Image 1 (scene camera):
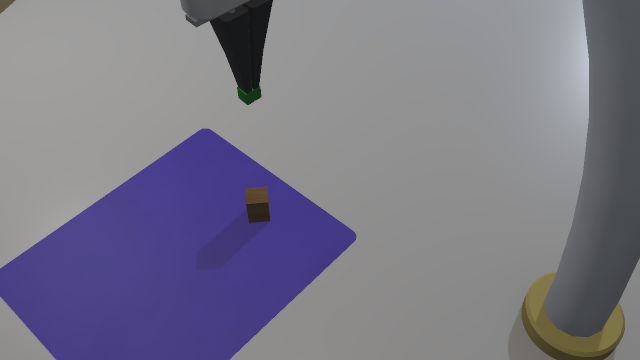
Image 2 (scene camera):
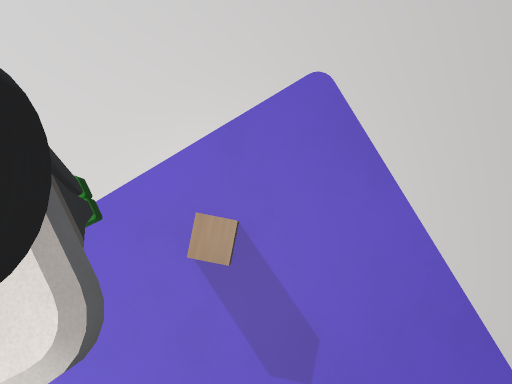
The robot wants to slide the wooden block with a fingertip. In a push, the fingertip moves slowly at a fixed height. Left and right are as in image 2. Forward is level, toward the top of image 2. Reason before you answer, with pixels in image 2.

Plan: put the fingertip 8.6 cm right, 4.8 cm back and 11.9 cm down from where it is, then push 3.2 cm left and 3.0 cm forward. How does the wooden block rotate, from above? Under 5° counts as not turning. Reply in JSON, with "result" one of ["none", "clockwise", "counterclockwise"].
Center of mass: (214, 239)
Path: (286, 306) to (225, 250)
Looking along the push, its line passes 0.1 cm left of the center of mass.
The fingertip meets that side 32° from head-on, so it slides along it, and the force ends up left of the center of mass.
That turns it clockwise.
Answer: {"result": "clockwise"}
